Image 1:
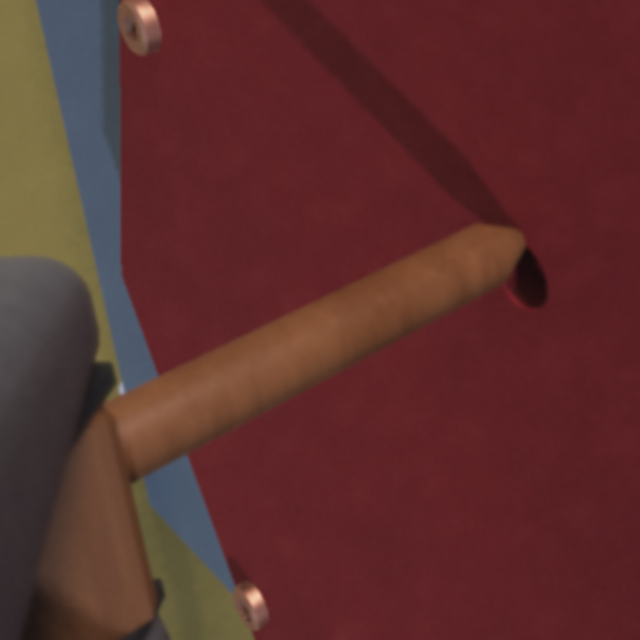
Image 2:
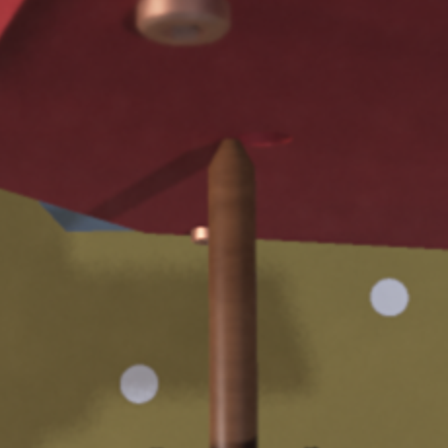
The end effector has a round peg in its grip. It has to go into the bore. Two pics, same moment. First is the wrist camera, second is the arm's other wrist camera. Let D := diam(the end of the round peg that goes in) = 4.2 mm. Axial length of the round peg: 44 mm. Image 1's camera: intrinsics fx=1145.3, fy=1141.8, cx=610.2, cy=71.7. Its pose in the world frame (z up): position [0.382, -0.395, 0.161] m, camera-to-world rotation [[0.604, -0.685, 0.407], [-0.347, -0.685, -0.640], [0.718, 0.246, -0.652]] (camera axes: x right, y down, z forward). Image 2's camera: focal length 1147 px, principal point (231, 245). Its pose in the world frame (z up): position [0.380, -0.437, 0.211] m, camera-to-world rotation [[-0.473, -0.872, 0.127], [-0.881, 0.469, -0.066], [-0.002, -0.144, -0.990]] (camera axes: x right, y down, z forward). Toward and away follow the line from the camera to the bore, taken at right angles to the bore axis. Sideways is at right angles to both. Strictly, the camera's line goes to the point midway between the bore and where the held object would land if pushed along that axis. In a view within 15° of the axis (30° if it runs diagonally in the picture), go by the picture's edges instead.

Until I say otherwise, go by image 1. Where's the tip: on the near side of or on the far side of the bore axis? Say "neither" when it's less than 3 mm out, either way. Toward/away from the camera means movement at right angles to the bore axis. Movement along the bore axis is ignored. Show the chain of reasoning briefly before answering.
Image 1: tip at (517, 239), bore at (520, 275)
Image 2: tip at (231, 140), bore at (262, 139)
Let g be the gap along the axis, d the offset away from image 1's camera, and s the offset downward in image 1
s ≈ -2.2 mm
In image 1 it looks -0.9 mm out along the axis: 0.84 g + 0.54 d + 0.01 s = -0.9
In image 2 it looks -2.8 mm across the axis (right is positive): 0.6 d + 0.8 s = -2.8
Solving: g = 0.1 mm, d = -1.7 mm
=> neither
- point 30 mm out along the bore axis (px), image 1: (62, 521)
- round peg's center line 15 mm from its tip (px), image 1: (318, 341)
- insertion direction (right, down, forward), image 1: [0.70, -0.29, 0.66]
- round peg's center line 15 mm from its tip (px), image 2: (232, 307)
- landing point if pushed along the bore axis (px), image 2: (231, 139)
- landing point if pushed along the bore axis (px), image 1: (519, 238)
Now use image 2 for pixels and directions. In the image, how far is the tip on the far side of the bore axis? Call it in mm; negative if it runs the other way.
-0.1
